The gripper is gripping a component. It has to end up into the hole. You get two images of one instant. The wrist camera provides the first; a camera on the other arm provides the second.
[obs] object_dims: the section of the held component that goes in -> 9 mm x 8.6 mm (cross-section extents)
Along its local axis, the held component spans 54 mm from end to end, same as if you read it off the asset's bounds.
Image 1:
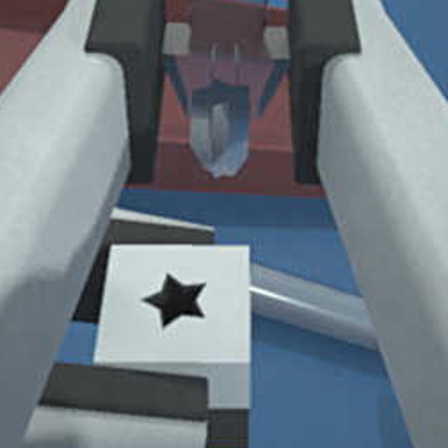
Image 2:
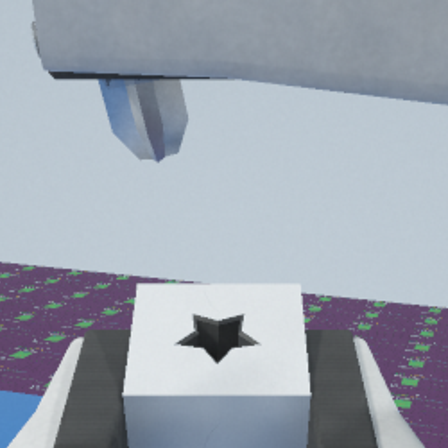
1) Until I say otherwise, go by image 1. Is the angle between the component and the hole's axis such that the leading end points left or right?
left

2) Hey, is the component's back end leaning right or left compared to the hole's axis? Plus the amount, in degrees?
3° right

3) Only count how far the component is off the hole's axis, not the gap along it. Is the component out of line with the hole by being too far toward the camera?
No

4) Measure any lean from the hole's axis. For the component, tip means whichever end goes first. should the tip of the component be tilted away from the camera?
yes

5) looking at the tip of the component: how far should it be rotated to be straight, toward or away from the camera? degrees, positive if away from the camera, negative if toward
+10°
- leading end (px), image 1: (220,169)
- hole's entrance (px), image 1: (176,300)
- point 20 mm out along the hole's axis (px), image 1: (171,210)
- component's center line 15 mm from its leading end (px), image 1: (224,82)
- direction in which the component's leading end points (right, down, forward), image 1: [-0.05, 0.92, 0.40]
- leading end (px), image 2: (159,153)
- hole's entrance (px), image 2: (217,335)
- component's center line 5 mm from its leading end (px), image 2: (149,113)
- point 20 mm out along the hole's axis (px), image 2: (215,197)
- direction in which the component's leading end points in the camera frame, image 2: [0.18, 0.74, 0.65]
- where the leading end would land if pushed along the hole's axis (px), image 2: (168,303)
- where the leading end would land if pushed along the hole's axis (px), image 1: (221,266)

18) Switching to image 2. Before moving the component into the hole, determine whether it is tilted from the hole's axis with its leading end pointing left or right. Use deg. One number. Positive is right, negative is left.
10

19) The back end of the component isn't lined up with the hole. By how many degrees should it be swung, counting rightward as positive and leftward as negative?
+10°
